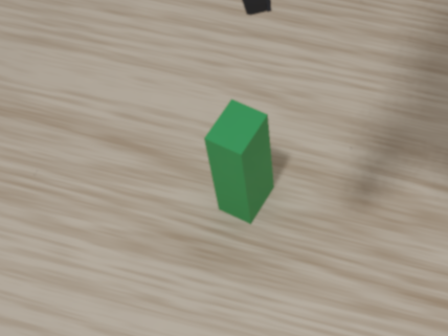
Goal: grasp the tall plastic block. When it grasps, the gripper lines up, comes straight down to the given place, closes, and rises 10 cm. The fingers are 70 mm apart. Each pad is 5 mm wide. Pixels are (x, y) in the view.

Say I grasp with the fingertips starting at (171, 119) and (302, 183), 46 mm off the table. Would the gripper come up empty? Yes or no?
No
